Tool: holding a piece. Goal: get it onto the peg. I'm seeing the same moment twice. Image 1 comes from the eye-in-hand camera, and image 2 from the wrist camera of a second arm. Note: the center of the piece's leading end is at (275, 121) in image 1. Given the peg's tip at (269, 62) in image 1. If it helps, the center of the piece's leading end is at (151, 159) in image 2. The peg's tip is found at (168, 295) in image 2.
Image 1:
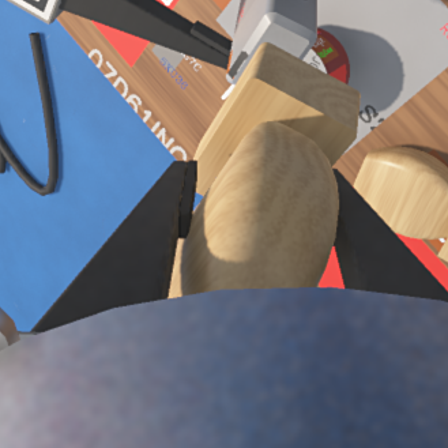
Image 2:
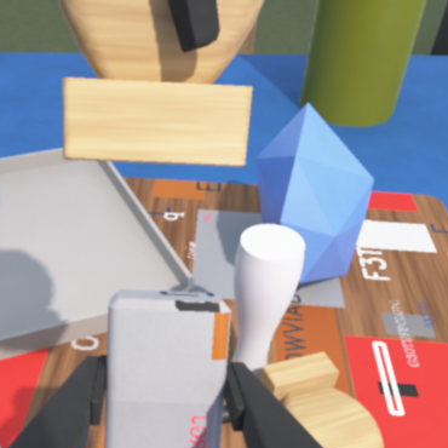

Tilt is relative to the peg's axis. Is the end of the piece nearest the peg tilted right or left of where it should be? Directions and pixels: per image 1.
right
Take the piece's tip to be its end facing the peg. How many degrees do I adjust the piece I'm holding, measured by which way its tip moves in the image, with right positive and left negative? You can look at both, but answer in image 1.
-6°
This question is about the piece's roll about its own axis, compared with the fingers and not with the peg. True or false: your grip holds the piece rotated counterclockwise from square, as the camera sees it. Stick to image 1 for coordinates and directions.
False
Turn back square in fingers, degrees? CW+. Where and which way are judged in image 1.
-23°
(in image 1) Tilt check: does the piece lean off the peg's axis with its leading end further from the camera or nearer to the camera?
Further
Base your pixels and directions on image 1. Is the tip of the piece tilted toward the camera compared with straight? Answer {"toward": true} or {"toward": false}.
{"toward": false}
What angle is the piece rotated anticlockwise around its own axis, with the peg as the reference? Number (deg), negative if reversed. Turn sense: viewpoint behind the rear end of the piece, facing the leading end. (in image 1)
2
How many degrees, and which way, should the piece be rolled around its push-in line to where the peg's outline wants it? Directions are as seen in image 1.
2° clockwise.
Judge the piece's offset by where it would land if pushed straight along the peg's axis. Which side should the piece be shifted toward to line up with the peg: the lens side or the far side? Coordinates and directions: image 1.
the far side
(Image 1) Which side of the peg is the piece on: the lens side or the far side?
the lens side
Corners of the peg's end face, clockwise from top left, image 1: (271, 21), (310, 41), (268, 99), (231, 82)
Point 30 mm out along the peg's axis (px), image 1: (259, 161)
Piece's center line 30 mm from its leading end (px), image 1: (242, 244)
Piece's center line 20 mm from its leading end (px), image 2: (157, 25)
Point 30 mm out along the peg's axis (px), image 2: (178, 114)
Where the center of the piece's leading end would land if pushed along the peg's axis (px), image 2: (145, 294)
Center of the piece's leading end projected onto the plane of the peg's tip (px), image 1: (281, 49)
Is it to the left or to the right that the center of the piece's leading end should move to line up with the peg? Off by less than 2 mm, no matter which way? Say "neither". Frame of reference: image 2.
Right
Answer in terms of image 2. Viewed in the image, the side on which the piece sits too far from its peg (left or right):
Left
